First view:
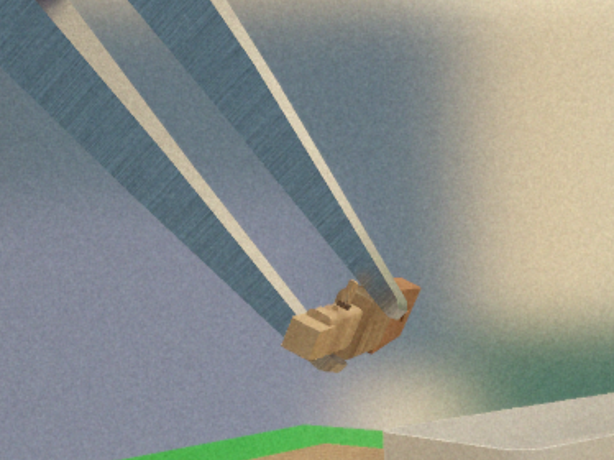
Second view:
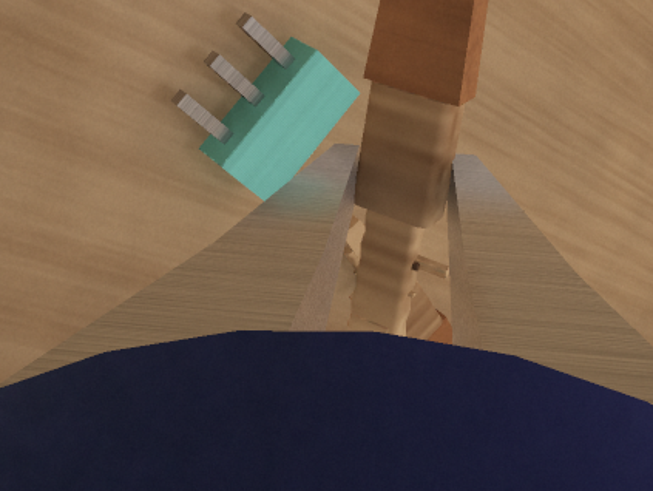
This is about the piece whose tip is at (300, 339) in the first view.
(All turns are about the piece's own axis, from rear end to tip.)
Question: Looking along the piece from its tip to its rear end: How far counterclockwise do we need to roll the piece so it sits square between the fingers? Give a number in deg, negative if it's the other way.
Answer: -23.5
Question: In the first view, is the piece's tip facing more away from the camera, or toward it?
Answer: Toward
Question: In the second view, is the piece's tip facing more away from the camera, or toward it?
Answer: Away
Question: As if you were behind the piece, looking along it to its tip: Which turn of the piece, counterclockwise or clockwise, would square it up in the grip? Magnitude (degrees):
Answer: 23.5° counterclockwise
